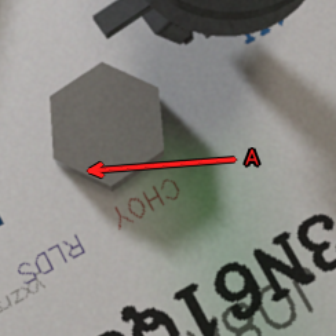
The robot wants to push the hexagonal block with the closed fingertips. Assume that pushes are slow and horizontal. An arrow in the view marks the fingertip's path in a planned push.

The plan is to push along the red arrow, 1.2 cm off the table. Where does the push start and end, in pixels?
From [233, 159] to [90, 170]

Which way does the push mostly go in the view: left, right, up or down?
left

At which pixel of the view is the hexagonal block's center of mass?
[107, 126]

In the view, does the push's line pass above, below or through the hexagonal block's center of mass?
Below it

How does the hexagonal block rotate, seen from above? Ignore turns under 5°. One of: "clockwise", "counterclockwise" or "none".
clockwise
